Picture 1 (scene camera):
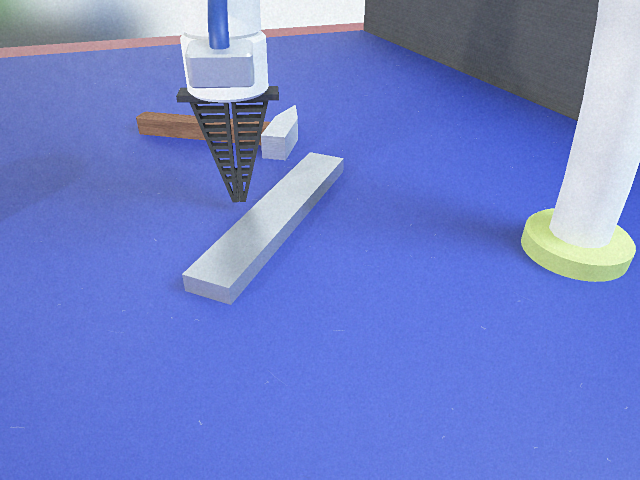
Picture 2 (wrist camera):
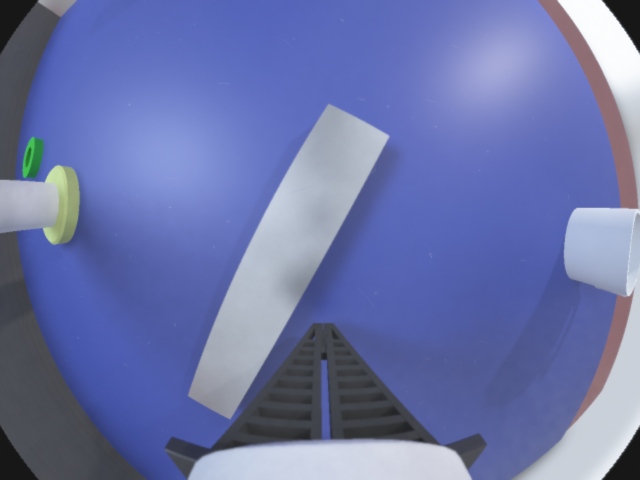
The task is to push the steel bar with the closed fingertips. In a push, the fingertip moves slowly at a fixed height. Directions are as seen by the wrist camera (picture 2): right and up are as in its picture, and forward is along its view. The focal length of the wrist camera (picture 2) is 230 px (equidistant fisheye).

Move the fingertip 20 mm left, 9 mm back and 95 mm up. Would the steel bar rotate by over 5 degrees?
Yes

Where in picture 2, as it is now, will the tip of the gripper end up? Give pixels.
(290, 176)

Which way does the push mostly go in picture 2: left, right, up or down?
up

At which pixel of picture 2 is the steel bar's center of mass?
(264, 294)

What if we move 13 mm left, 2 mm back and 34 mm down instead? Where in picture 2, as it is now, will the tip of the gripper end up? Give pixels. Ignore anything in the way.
(303, 371)

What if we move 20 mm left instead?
(292, 326)

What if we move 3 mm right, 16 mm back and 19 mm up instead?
(328, 306)

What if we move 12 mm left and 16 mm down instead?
(305, 347)
